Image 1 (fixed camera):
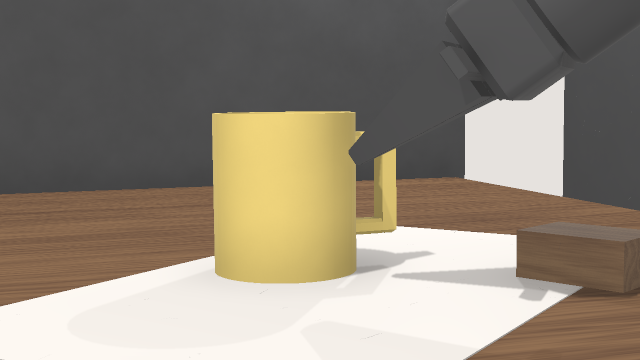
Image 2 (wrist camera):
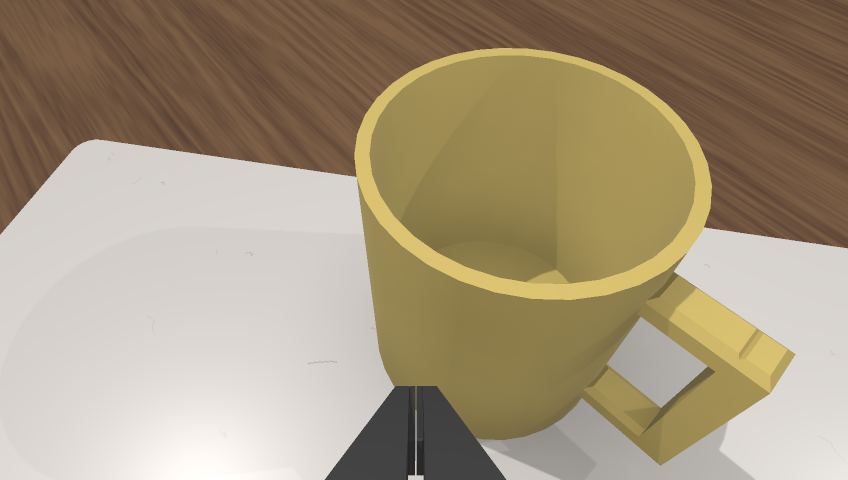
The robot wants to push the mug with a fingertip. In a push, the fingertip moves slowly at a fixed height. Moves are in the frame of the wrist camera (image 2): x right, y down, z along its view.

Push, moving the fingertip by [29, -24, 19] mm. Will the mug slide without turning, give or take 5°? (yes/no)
no

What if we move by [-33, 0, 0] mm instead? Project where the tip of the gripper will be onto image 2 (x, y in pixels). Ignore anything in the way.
[259, 401]

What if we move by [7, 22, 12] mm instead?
[446, 479]

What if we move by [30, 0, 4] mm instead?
[553, 396]

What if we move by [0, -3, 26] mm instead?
[417, 360]
